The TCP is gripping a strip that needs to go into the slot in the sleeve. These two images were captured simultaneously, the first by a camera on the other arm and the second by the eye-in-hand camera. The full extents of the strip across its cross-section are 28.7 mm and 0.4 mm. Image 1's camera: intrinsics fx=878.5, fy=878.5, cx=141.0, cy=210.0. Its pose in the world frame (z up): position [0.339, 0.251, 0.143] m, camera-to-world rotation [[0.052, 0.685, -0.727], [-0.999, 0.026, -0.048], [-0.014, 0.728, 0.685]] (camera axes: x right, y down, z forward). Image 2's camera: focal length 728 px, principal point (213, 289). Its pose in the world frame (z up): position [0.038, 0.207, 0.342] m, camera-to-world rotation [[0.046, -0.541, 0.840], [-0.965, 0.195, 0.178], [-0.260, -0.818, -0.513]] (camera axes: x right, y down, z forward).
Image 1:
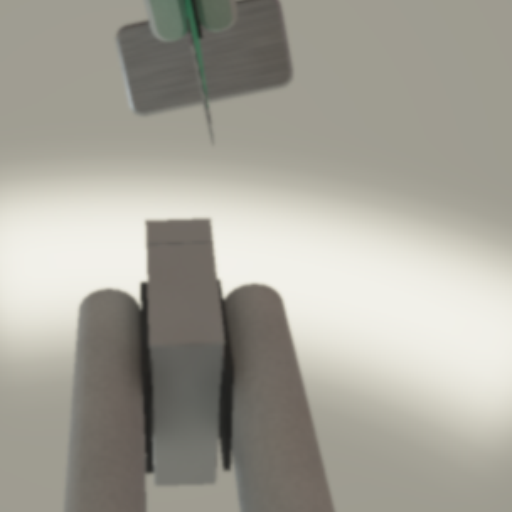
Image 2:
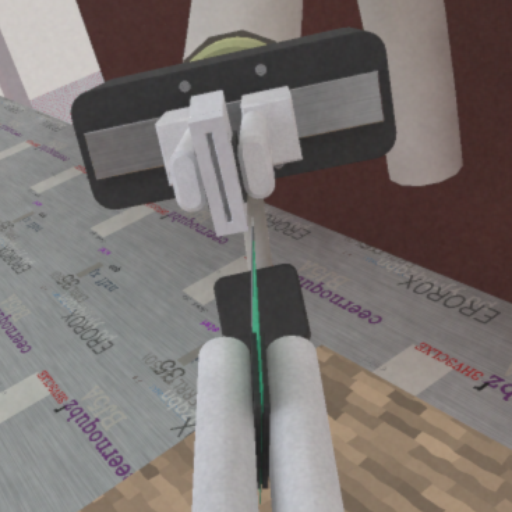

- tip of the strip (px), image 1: (202, 98)
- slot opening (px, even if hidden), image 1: (177, 299)
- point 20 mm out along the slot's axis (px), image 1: (172, 216)
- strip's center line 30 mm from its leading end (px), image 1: (192, 18)
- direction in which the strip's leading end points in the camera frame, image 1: [0.04, 0.73, -0.69]
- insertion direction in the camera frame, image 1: [0.02, 0.70, -0.71]
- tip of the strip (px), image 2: (252, 270)
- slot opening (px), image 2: (219, 179)
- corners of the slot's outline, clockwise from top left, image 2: (205, 133), (211, 132), (232, 221), (227, 222)
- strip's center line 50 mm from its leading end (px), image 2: (260, 426)
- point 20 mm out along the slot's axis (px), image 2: (219, 209)
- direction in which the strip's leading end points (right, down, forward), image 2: [0.02, -0.58, 0.81]
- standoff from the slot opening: 57 mm
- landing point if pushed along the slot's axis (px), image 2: (245, 170)
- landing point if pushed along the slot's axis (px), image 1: (226, 302)

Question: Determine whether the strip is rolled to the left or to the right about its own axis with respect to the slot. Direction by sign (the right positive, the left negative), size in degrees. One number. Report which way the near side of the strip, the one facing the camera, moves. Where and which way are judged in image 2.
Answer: 11

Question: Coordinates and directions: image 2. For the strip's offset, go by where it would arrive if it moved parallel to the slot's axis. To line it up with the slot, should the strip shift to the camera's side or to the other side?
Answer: the other side

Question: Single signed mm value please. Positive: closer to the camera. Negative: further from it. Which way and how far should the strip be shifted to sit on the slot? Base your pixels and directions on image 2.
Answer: -3

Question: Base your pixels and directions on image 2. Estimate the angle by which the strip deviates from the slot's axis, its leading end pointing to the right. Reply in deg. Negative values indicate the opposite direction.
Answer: 0

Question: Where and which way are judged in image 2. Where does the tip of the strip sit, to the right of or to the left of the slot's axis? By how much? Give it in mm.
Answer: right, 8 mm

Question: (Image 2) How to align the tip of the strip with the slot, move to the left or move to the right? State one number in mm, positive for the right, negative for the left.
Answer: -8

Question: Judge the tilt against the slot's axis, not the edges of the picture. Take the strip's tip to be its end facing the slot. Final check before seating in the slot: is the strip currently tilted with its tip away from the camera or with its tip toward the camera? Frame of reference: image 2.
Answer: It is tilted with its tip 2° toward the camera.

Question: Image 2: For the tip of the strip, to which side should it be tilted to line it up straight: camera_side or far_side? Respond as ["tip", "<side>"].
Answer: ["tip", "far_side"]

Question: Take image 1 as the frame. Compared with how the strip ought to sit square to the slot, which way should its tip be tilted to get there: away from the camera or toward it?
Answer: Toward it

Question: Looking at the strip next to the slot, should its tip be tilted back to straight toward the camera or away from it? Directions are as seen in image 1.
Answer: Its tip should be tilted back toward the camera.
